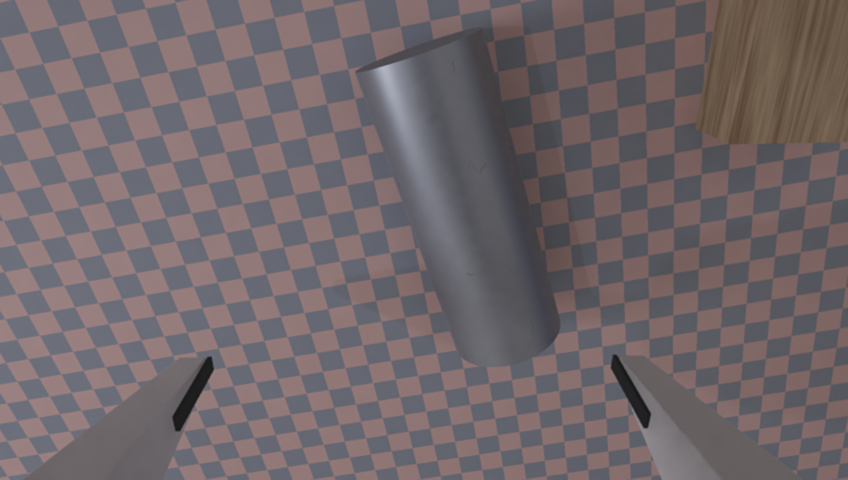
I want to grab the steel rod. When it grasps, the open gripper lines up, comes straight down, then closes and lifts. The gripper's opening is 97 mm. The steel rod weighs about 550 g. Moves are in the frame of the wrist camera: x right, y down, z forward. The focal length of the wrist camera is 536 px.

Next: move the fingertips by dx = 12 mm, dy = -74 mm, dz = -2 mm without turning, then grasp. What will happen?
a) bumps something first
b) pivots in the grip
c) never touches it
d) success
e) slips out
e

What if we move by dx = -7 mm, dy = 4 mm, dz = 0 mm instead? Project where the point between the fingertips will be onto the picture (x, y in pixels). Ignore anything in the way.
(386, 378)

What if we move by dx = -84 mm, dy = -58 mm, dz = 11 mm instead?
(96, 133)

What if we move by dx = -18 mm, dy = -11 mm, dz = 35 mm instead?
(357, 299)
